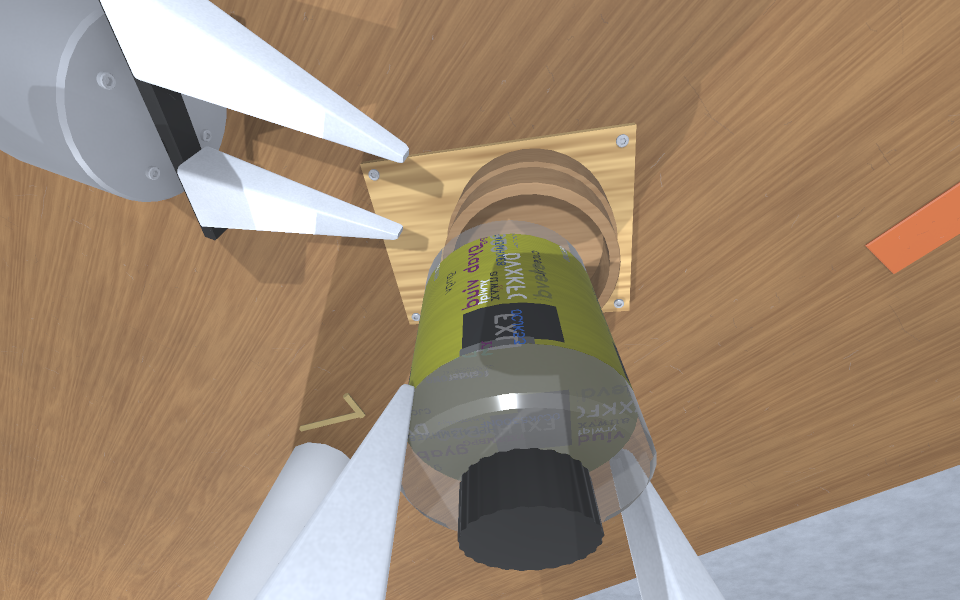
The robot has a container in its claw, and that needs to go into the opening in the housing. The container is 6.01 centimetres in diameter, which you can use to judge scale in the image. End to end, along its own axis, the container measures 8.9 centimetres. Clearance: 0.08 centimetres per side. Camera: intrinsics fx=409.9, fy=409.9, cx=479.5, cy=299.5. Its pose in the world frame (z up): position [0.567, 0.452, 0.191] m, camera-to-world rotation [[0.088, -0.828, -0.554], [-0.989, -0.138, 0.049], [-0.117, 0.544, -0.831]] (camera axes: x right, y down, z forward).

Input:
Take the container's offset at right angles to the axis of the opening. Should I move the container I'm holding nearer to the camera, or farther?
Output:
I should move it nearer.
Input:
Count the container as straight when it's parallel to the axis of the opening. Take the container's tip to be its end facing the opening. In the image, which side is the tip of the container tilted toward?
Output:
Left
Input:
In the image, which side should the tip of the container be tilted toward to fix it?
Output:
Right
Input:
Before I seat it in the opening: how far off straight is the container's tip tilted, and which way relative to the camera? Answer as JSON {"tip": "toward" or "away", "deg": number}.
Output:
{"tip": "toward", "deg": 4}
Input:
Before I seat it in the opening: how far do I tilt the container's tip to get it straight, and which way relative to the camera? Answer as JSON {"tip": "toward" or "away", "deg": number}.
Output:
{"tip": "away", "deg": 4}
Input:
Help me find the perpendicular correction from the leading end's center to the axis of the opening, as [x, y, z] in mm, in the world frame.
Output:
[3.5, -8.1, 0.0]
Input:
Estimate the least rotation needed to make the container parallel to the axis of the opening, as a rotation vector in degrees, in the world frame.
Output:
[-7, 3, 0]
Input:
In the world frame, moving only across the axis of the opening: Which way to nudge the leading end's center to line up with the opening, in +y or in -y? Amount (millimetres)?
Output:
8.1 mm -y
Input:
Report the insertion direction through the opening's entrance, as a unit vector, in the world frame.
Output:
[0.00, 0.00, -1.00]
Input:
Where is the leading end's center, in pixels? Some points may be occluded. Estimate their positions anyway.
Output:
[505, 290]
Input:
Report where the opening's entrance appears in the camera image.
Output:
[529, 270]
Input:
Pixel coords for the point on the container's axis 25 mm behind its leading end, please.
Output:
[510, 334]
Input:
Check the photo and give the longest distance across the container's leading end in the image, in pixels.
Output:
149
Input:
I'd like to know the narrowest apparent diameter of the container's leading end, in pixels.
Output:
120
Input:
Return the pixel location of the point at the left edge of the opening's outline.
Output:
[452, 264]
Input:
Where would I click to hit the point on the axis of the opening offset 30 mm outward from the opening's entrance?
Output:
[527, 313]
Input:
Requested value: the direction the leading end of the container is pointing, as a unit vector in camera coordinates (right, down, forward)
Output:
[-0.01, -0.60, 0.80]
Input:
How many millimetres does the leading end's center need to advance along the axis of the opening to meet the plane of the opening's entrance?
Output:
11.7 mm
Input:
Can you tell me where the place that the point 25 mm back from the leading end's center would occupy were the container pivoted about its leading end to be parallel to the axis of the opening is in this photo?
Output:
[501, 330]
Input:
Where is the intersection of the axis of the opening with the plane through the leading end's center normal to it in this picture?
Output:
[528, 285]
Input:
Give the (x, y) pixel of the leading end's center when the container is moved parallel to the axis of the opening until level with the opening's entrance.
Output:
[507, 275]
